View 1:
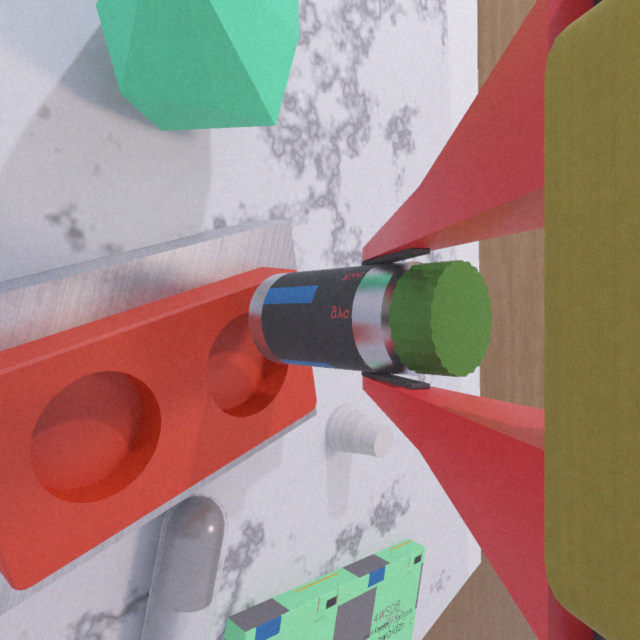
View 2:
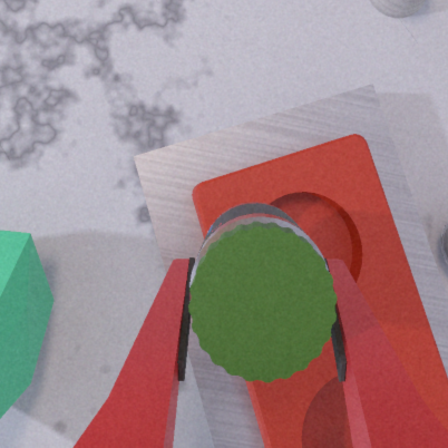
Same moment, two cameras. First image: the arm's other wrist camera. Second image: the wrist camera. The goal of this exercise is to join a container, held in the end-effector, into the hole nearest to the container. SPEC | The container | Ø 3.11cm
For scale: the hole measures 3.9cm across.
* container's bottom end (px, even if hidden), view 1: (280, 318)
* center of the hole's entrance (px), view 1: (250, 364)
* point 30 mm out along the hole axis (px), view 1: (310, 381)
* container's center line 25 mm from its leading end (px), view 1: (332, 318)
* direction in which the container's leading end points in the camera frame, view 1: [-0.70, 0.00, 0.72]
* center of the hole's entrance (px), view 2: (304, 253)
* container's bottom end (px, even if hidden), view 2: (254, 253)
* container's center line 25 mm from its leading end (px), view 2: (256, 266)
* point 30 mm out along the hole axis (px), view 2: (328, 261)
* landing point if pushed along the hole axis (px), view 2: (248, 250)
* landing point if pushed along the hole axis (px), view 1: (256, 314)

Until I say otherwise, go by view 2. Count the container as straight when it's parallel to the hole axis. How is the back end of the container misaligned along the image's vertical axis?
Tilted down

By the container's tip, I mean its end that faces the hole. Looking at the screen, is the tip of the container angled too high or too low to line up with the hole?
Too high

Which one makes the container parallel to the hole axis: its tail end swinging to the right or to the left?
right

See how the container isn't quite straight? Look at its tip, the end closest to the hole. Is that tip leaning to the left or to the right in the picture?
Right

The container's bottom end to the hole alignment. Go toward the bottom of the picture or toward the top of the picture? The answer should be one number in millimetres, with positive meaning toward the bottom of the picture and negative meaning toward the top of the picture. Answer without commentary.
1.0

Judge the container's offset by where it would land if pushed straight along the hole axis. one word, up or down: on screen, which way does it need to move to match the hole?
down
